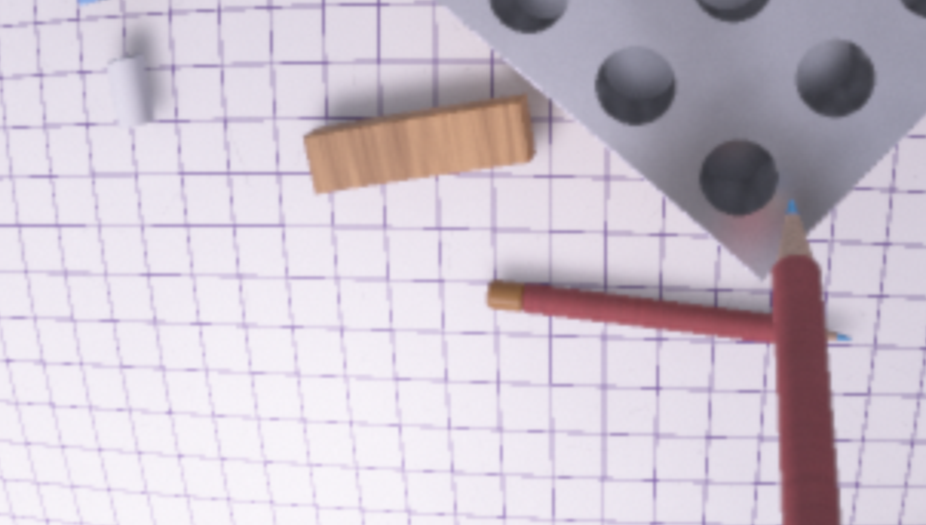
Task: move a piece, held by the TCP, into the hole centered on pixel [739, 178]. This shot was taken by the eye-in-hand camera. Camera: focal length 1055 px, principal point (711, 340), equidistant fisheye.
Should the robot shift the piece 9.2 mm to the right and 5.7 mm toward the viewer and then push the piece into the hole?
Not yet. That move goes the wrong way. Tilt the piece's tail end 9° to the right and 25° toward the viewer, pivoting on its leading end. Shift the piece 9.2 mm to the left and 5.7 mm toward the viewer. Then slide it straight in.
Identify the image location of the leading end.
(791, 201)
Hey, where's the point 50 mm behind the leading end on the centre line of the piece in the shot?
(804, 392)
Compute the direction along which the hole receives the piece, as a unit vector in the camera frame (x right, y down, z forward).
[-0.03, -0.40, 0.92]
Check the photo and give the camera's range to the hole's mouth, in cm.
22.7 cm
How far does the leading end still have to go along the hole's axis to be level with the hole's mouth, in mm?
Can't tell exactly from nearly end-on: roughly 0 to 15 mm. A look from the side would help.
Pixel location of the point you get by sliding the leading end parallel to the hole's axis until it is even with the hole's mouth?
(787, 190)
